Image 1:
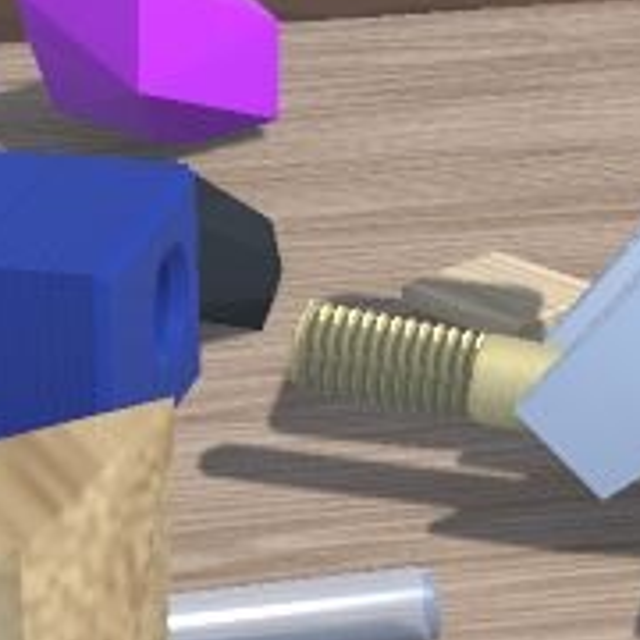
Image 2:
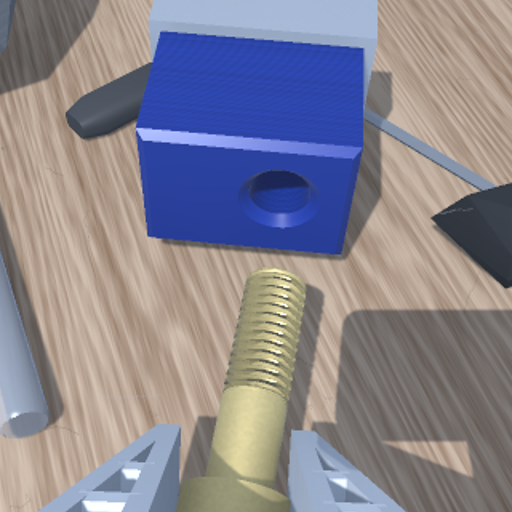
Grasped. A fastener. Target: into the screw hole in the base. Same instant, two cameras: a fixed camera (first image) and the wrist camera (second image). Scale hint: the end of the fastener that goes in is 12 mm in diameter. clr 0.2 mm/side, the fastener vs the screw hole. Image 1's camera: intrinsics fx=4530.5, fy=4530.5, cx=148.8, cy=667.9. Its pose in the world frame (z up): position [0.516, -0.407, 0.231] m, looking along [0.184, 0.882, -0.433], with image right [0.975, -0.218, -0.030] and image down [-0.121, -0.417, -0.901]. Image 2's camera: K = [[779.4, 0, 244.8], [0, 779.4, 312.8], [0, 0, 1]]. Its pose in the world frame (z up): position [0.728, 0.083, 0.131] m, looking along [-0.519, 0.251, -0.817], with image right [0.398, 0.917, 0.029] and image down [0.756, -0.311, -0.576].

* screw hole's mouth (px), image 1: (171, 303)
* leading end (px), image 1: (303, 342)
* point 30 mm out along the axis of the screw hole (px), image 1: (394, 320)
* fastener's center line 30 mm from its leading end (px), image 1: (523, 385)
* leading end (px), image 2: (276, 283)
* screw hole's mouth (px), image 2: (279, 199)
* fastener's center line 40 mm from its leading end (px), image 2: (239, 485)
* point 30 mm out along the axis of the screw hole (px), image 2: (267, 323)
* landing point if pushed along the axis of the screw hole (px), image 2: (282, 215)
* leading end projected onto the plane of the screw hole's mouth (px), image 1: (174, 332)
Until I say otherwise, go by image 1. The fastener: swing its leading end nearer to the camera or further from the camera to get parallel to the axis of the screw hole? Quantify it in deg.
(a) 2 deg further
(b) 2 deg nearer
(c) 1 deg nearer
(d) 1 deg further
b
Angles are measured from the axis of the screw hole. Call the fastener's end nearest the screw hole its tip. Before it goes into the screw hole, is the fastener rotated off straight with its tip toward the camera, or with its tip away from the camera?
It's rotated with its tip away from the camera.
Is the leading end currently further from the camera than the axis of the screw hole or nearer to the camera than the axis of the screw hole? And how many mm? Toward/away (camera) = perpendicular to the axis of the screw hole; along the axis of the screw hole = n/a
further, 2.7 mm
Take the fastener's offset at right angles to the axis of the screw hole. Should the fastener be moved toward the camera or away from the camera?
toward the camera
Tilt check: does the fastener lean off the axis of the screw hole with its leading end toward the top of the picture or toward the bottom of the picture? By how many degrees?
up, 6 deg
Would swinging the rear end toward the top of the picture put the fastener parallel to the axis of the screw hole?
yes
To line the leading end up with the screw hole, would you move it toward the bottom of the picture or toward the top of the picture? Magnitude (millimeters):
up, 3.8 mm
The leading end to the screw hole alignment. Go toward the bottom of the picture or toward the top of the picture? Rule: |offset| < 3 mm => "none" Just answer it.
up
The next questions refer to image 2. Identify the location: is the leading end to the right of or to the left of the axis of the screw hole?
right
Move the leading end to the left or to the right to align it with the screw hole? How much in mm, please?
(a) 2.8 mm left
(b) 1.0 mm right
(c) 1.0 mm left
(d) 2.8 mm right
c
